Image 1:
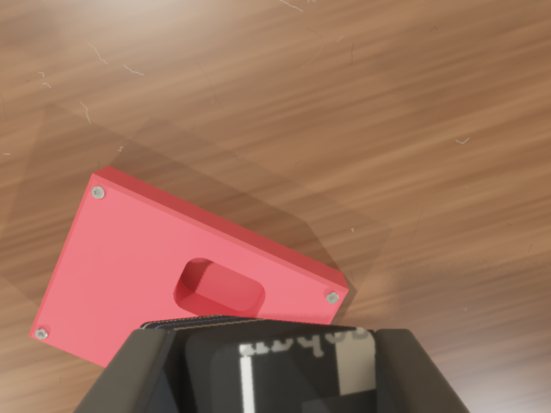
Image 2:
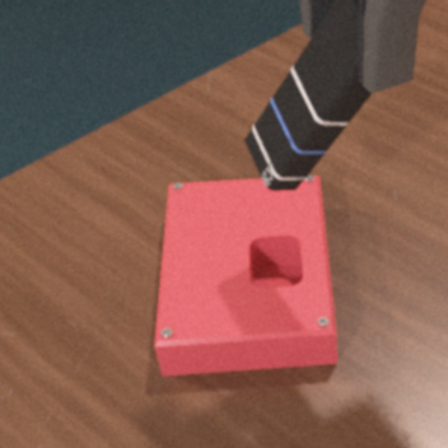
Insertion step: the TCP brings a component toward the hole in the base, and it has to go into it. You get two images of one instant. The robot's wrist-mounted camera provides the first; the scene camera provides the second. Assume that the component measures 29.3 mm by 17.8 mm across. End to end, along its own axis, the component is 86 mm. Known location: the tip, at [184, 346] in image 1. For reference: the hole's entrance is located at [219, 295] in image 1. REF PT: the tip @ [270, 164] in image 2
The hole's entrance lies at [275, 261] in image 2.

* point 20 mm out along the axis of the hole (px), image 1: [213, 316]
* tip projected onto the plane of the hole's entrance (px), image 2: [279, 250]
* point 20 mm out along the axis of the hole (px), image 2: [272, 228]
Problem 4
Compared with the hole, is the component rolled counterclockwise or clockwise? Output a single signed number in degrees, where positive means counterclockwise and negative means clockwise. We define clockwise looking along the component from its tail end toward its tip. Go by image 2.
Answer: 26
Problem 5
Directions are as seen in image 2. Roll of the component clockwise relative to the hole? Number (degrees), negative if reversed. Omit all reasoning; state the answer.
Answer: -26
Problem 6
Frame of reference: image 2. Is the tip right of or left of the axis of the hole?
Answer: right
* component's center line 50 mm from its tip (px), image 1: [232, 364]
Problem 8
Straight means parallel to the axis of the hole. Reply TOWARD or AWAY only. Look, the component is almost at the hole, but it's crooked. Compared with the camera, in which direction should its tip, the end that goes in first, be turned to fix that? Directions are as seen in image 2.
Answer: TOWARD
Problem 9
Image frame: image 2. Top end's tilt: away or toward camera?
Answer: toward
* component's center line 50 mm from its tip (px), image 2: [327, 85]
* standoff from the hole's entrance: 50.3 mm
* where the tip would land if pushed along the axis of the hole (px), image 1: [205, 284]
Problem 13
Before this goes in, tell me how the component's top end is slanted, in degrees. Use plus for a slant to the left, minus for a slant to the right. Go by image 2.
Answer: -30°
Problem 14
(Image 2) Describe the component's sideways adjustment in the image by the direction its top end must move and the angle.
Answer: Left, 30°
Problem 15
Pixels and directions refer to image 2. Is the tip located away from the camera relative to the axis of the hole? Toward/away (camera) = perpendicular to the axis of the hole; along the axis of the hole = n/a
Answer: yes
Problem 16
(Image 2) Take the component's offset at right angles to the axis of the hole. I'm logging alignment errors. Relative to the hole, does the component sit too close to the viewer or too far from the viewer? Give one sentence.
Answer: It sits too far from the viewer.
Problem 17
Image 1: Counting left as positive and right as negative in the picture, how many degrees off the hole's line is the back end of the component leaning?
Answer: -15°
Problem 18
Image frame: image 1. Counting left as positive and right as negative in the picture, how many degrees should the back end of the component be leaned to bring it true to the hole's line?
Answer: 15°
